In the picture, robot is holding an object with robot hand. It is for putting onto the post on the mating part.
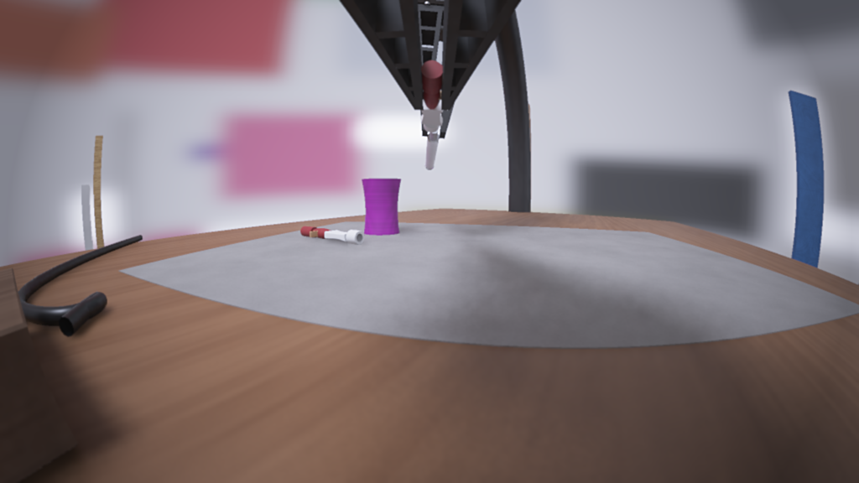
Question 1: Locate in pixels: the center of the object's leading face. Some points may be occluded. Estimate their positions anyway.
[431, 125]
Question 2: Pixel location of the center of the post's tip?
[434, 129]
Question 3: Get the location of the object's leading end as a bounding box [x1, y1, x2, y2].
[423, 118, 439, 132]
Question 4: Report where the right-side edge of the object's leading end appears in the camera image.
[439, 126]
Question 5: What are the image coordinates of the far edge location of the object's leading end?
[432, 118]
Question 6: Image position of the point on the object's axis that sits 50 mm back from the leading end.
[431, 91]
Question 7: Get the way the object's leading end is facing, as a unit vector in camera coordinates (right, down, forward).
[0.00, -0.03, 1.00]
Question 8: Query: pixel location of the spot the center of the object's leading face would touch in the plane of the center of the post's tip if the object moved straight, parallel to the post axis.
[431, 130]
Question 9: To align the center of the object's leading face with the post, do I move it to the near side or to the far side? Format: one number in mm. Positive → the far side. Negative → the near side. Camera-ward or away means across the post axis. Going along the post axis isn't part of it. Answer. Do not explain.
1.3
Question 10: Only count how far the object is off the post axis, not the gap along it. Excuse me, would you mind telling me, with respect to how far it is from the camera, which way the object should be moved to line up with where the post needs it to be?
Farther from the camera
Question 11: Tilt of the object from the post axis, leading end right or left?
Right
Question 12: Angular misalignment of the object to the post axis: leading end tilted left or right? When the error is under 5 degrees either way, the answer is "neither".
neither
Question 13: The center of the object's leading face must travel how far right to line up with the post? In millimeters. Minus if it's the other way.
2.0
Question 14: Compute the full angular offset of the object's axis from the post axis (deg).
2 degrees
